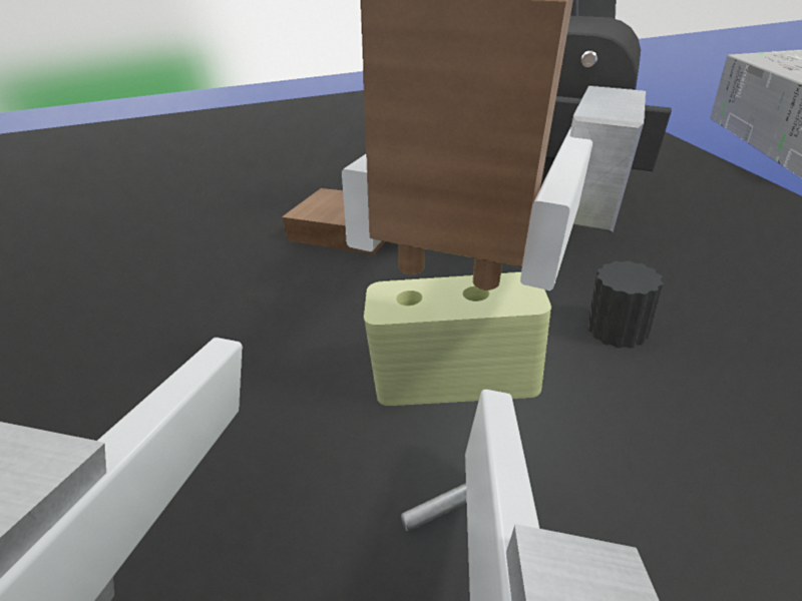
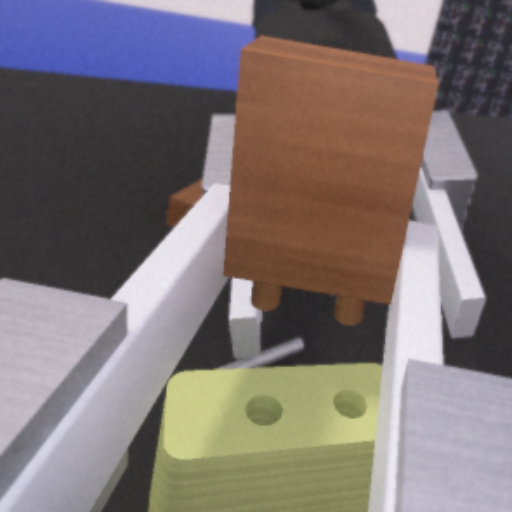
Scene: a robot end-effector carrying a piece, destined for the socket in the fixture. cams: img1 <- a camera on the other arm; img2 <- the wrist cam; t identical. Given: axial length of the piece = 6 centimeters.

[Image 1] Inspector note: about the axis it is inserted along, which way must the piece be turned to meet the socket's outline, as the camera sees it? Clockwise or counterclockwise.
counterclockwise
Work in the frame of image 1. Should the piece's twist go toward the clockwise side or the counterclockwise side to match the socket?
counterclockwise
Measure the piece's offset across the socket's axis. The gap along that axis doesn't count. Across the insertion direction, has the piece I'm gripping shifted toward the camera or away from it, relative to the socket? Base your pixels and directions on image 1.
It has shifted toward the camera.
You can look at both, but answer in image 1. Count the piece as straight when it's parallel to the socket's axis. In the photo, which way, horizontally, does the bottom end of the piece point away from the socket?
Left
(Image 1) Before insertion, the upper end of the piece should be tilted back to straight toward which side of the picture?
Left
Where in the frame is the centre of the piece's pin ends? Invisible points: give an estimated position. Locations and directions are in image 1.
(447, 276)
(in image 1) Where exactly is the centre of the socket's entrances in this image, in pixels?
(442, 295)
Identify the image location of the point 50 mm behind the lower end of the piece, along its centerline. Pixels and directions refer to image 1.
(462, 53)
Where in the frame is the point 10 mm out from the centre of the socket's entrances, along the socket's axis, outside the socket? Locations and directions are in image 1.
(441, 266)
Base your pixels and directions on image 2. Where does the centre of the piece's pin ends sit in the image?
(306, 310)
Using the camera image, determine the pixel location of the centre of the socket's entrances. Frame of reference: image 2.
(308, 406)
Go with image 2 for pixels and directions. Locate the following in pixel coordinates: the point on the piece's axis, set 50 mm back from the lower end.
(336, 104)
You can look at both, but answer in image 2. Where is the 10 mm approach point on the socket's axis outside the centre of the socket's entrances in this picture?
(318, 370)
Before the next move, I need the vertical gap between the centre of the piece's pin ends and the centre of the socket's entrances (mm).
15 mm
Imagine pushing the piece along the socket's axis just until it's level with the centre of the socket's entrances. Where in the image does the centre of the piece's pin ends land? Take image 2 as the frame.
(293, 361)
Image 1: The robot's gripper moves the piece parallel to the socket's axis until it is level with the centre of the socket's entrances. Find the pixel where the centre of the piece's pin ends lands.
(449, 323)
